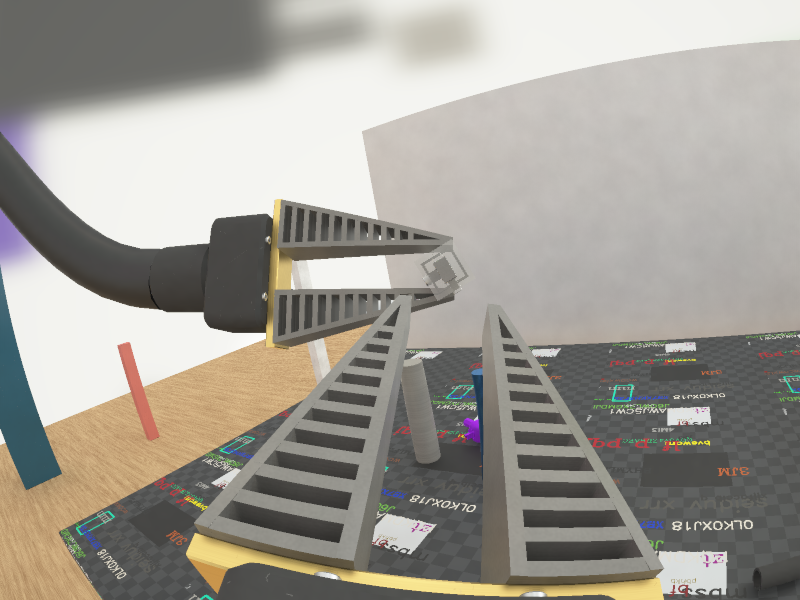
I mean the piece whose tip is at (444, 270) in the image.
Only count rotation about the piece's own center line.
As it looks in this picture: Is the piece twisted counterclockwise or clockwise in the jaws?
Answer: Counterclockwise

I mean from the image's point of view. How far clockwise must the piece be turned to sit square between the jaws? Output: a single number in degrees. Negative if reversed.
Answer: 30
